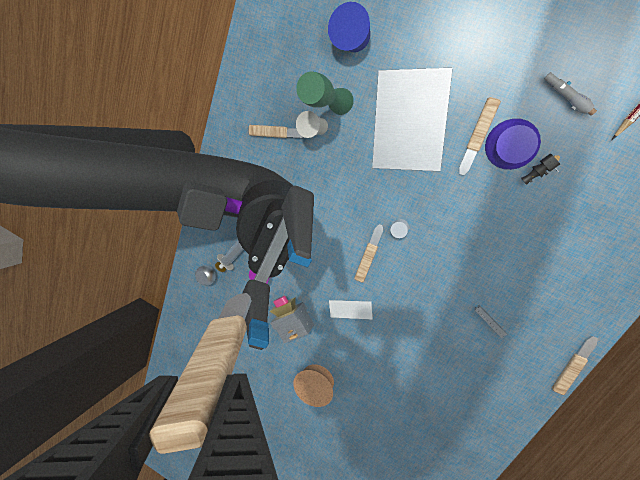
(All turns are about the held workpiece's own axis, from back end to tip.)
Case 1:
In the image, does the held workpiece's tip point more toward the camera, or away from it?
away

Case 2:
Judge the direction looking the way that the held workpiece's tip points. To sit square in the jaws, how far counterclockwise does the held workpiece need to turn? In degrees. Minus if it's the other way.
-9.3
